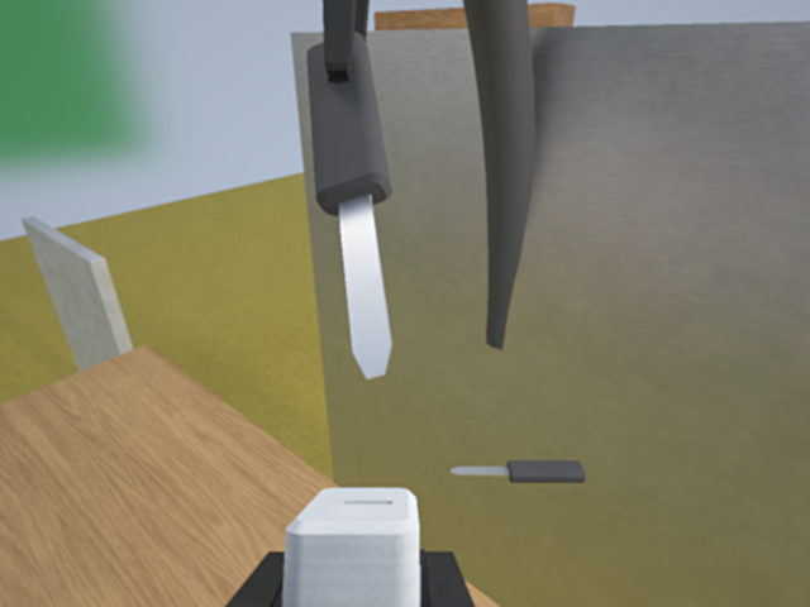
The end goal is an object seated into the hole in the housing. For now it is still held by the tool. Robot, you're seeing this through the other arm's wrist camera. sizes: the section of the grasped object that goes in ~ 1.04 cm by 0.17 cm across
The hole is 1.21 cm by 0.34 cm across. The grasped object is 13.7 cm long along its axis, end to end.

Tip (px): (375, 376)
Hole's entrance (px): (367, 502)
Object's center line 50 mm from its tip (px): (357, 223)
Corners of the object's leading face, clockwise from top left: (366, 378), (383, 374), (384, 375), (367, 379)
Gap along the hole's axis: 30.2 mm
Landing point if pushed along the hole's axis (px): (374, 503)
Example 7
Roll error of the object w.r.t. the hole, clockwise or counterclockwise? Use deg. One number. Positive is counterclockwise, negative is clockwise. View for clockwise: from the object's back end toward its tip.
-16
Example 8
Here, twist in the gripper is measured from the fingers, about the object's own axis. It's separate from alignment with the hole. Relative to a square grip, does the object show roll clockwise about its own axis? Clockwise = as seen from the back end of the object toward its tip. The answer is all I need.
Yes
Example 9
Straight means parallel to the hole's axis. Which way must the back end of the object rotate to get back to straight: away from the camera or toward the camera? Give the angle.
Toward the camera, 19°
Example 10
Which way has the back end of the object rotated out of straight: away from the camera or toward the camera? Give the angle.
Away from the camera, 19°
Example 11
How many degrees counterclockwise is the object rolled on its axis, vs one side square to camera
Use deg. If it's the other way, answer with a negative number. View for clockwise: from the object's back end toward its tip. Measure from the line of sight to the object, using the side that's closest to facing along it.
-18
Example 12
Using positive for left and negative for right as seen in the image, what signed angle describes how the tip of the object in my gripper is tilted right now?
-7°
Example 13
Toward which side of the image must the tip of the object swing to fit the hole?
Left
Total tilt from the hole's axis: 20°
